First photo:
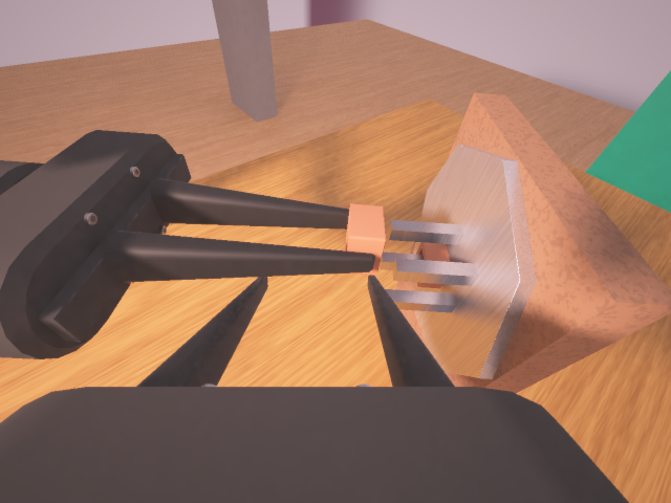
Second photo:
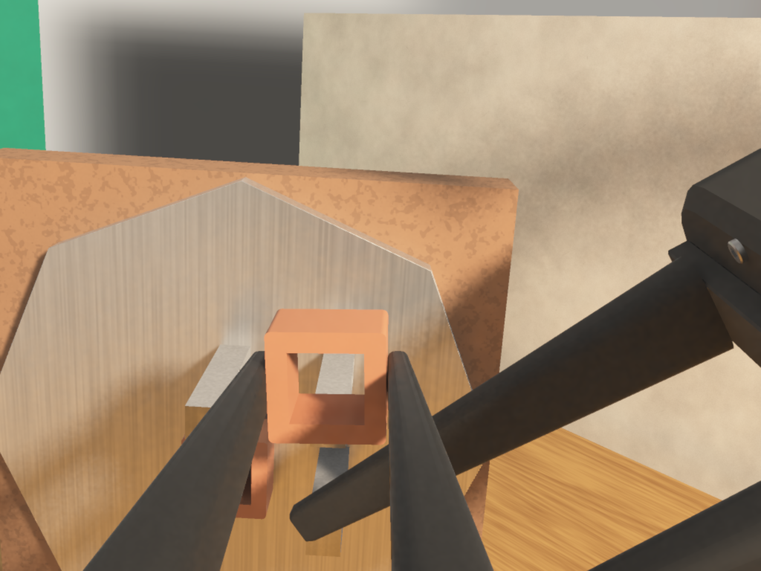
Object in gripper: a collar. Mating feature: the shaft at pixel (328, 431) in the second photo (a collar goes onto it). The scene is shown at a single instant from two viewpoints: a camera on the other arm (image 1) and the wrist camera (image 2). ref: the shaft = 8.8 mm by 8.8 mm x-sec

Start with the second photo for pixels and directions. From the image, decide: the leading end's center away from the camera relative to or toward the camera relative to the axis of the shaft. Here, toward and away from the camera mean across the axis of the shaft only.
toward
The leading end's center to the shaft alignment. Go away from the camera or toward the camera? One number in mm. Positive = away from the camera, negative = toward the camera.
22.8
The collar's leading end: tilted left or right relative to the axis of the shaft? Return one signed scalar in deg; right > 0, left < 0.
1
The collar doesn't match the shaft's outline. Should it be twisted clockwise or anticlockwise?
clockwise
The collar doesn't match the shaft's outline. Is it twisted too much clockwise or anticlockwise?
anticlockwise
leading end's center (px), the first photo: [379, 240]
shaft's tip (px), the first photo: [394, 269]
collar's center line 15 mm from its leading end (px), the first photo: [348, 238]
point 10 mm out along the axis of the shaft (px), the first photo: [376, 268]
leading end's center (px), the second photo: [333, 361]
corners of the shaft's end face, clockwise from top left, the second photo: [311, 413], [347, 415], [345, 448], [309, 446]
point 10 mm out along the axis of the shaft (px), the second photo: [325, 450]
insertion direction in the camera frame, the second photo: [0.01, -0.27, 0.96]
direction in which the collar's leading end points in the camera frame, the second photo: [0.03, -0.27, 0.96]
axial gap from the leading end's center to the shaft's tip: 12.2 mm
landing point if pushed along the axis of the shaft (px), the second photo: [336, 342]
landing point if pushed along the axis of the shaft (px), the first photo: [405, 242]
